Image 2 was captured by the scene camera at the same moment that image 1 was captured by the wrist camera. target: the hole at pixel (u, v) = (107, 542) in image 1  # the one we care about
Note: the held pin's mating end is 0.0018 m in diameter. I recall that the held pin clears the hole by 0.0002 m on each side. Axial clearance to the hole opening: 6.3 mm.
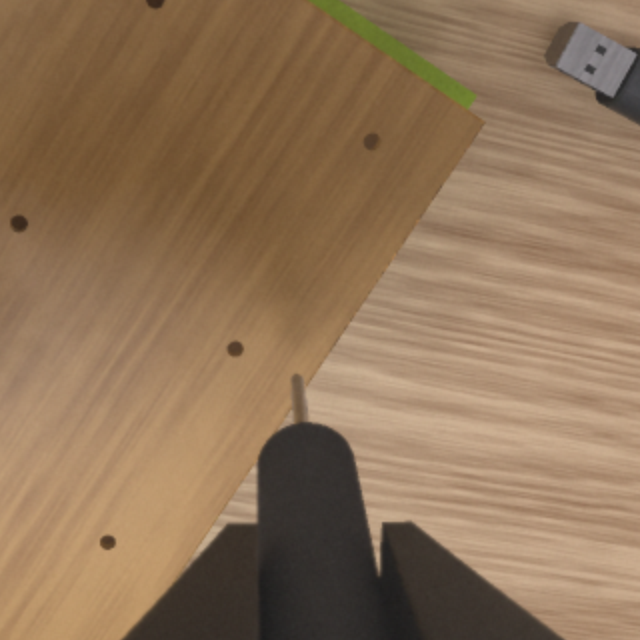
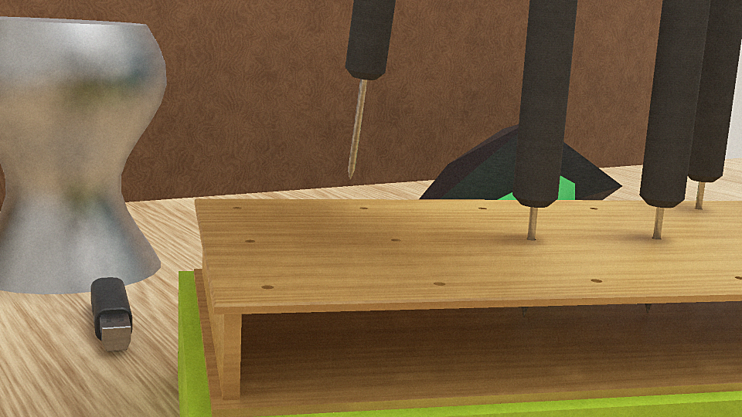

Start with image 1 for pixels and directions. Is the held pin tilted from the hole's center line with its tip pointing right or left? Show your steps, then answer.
Tip at [296, 374]
50 mm back along its center line: [316, 566]
If it were straight, that would be at [387, 566]
The difference has a component of 69.4 px left
At about 11.33 px/mm, that's 69.4 / 11.33 = 6.1 mm
Its back end leans asin(6.1 / 50) = 7° that way, so its tip points right
Answer: Right
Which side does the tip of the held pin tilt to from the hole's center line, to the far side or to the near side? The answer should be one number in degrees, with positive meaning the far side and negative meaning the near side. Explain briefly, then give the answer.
Tip at [296, 374]
50 mm back along its center line: [316, 566]
If it were straight, that would be at [387, 566]
The difference has a component of 12.9 px to the near side
At about 10.07 px/mm, that's 12.9 / 10.07 = 1.3 mm
Its back end leans asin(1.3 / 50) = 1° that way, so its tip points to the far side
Answer: 1
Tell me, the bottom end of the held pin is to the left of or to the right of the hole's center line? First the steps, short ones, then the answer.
Tip at [296, 374], hole at [107, 542]
Gap along the axis ≈ 6.3 mm
Pushed straight in, it lands at [288, 358]
Its miss has a component of 212.9 px right
Scale that way ≈ 7.37 px/mm
Offset = 212.9 / 7.37 = 28.9 mm
Answer: Right
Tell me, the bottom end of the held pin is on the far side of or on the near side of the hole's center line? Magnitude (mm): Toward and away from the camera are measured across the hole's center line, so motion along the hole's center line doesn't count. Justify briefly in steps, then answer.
Image 1: tip at [296, 374], hole at [107, 542]
Image 2: tip at [350, 179], hole at [482, 208]
Let g be the gap along the axis, d the offset away from image 1's camera, and s the offset to the right in image 1
s ≈ 28.9 mm
In image 1 it looks -20.3 mm out along the axis: 0.47 g + 0.87 d - 0.17 s = -20.3
In image 2 it looks 4.9 mm out along the axis: 0.98 g + 0.18 d + 0.09 s = 4.9
Solving: g = 6.2 mm, d = -21.0 mm
Answer: Near side, 21.0 mm
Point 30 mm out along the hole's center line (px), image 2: [491, 96]
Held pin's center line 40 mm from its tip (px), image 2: [371, 27]
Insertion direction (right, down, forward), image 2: [-0.05, 0.98, 0.21]
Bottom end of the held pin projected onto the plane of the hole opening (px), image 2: [348, 202]
